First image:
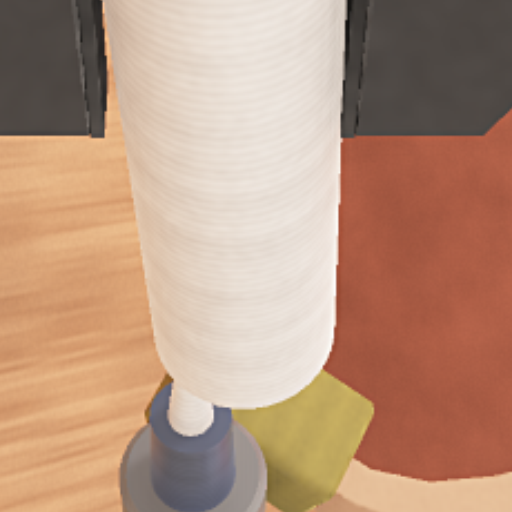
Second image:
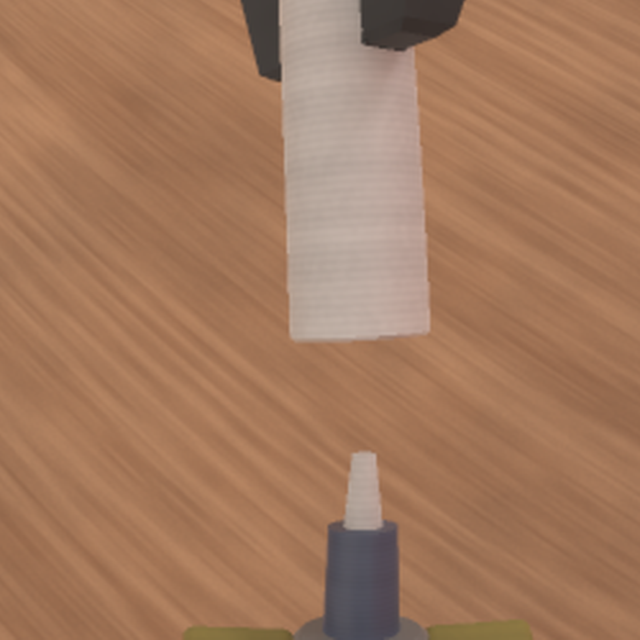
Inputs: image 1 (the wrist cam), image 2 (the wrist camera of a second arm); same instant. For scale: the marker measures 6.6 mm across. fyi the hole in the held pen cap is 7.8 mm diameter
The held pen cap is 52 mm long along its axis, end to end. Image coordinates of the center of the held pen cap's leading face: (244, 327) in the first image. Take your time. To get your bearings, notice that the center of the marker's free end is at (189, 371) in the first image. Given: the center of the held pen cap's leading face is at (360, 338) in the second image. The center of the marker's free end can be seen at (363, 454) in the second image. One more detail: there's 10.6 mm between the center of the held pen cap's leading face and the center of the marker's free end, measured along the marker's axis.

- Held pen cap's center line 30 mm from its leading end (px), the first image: (226, 33)
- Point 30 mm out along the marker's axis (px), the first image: (180, 111)
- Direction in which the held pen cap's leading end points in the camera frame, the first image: [0.04, 0.59, 0.80]
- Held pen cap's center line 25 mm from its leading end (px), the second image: (346, 43)
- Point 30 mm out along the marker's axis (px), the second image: (363, 113)
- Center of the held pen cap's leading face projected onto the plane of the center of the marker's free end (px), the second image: (359, 462)
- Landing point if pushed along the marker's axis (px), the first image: (242, 404)
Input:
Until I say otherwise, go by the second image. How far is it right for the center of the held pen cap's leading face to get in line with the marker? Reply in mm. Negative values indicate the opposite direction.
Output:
0.3
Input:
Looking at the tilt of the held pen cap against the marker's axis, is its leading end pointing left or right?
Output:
Right
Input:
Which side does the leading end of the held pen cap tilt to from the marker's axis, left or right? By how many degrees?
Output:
Right, 2°
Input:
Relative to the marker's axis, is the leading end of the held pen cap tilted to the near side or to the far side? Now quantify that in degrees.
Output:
Near side, 1°
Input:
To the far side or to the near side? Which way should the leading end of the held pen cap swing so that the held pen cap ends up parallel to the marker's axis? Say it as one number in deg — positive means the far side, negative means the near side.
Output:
1
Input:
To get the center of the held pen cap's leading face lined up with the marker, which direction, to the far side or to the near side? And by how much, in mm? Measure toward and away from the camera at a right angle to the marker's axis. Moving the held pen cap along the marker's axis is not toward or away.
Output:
Far side, 4.4 mm
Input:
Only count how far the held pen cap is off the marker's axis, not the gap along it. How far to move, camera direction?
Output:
4.4 mm away from the camera.
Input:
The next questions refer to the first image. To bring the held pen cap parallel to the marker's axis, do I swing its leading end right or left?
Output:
Left
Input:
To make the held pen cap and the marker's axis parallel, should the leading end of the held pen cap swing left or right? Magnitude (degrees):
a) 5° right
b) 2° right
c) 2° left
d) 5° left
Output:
c
